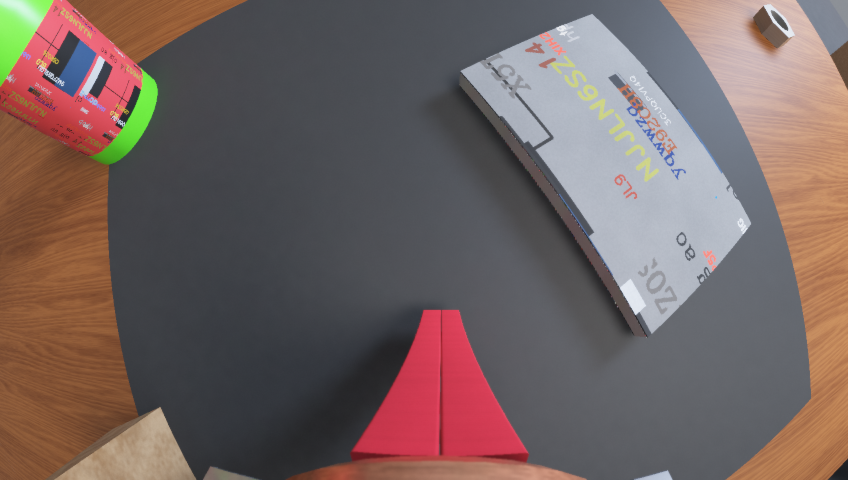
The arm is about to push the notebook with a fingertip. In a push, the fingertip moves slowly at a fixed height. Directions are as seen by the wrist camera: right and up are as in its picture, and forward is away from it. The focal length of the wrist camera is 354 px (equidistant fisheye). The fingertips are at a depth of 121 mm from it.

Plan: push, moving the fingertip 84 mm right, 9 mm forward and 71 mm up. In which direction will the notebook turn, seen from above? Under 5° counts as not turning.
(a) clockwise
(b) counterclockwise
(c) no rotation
c

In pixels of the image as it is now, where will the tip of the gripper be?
(631, 140)

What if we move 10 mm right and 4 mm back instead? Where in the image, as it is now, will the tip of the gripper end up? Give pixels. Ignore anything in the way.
(471, 321)

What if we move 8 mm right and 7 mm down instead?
(463, 337)

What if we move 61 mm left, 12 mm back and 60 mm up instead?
(261, 144)
